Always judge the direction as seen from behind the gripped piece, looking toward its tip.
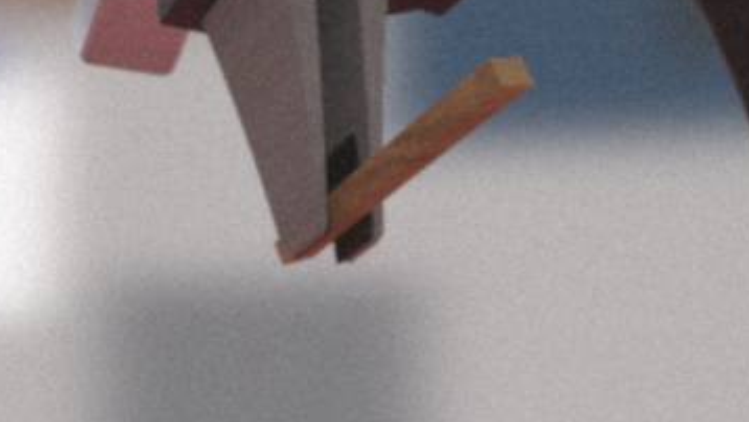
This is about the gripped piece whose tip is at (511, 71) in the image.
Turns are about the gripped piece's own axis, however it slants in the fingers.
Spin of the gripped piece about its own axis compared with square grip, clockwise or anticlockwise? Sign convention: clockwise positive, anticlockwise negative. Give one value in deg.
20
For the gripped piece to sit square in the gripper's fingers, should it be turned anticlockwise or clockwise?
Anticlockwise
